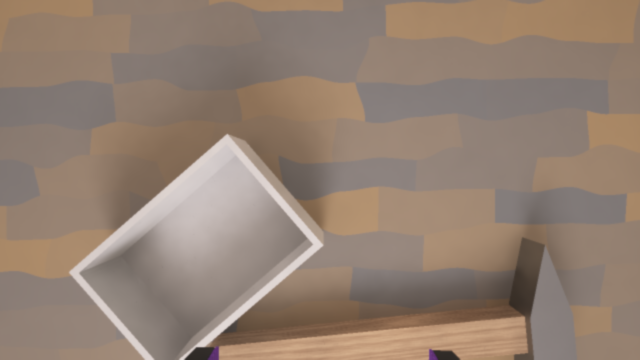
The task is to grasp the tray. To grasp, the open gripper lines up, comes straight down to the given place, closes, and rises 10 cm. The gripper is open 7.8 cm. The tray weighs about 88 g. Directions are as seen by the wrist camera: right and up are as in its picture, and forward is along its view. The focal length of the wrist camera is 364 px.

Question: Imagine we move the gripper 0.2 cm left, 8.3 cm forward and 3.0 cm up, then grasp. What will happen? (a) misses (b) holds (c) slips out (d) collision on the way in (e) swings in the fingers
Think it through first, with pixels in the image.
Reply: Open fingertips: (253, 237) and (383, 238)
Their height above the table: 3.4 cm
Way in: clear.
The fingers overlap it by 1.2 cm from their tips.
Width at the pads: 0.8 cm
Once gripped, the pads press on it about 20° from head-on.
Weight: about 88 g
Center of mass: (211, 248), 7.0 cm horizontally from the middle of where it's gripped
The pads can hold that.
Answer: b

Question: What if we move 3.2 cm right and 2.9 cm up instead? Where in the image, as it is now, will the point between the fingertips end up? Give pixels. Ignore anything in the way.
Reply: (408, 276)

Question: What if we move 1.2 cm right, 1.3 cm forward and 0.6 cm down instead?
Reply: (351, 352)
